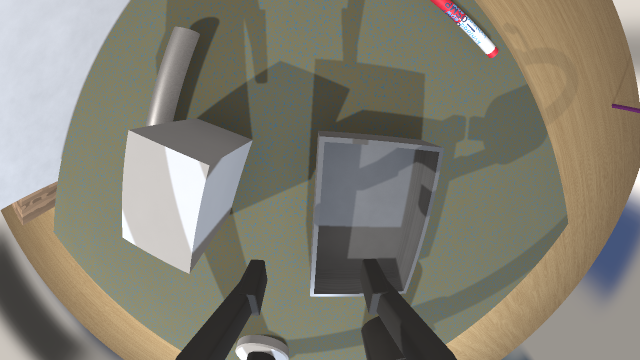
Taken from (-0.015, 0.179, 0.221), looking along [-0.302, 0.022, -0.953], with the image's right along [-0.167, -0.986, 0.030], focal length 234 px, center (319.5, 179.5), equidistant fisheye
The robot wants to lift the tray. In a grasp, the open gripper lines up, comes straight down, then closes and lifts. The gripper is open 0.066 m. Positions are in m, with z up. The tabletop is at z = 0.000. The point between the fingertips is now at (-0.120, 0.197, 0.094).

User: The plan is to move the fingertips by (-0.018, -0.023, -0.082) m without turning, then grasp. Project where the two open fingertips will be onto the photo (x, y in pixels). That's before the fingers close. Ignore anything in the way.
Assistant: (306, 230) and (369, 228)

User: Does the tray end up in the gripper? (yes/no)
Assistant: yes
